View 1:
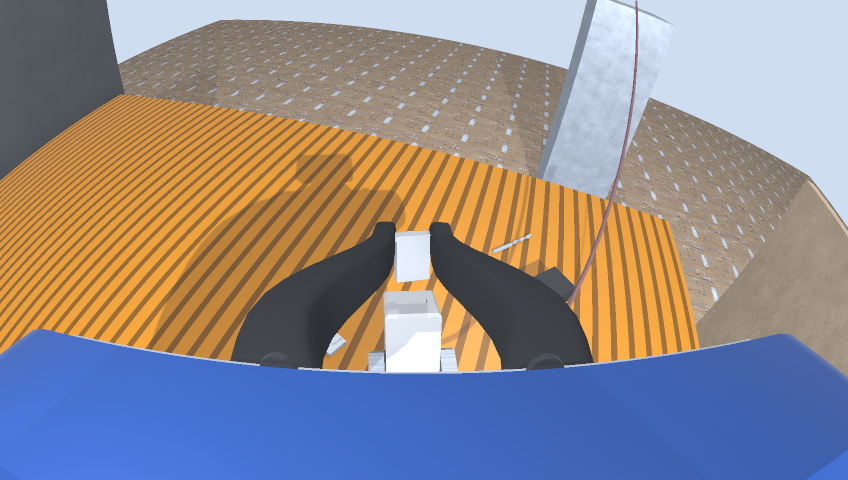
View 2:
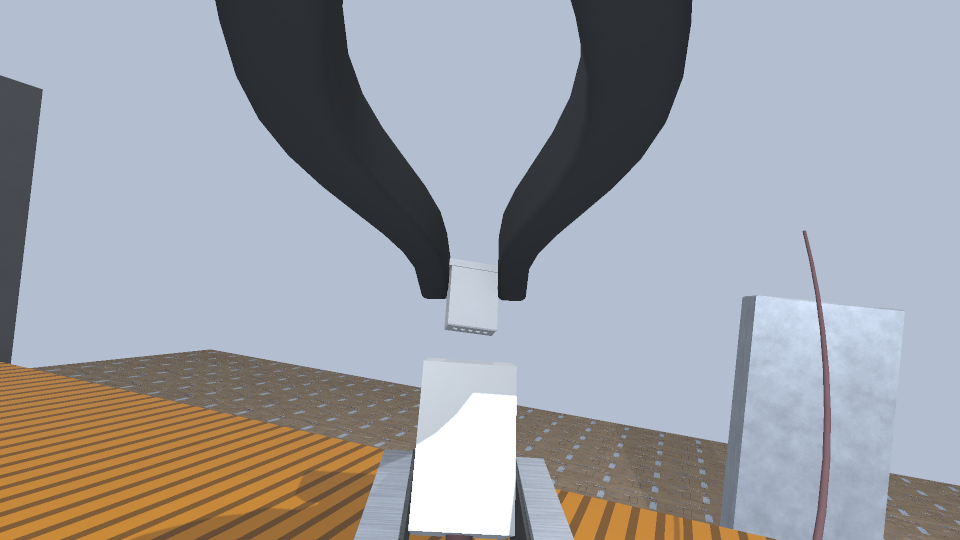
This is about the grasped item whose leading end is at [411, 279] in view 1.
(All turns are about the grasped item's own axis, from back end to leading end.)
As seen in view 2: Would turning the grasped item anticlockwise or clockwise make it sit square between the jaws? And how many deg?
16° anticlockwise

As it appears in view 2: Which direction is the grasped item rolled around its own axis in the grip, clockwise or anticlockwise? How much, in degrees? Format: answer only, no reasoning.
16° clockwise

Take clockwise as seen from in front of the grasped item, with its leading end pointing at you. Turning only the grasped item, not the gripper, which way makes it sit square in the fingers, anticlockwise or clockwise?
anticlockwise

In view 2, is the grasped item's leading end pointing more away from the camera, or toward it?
toward
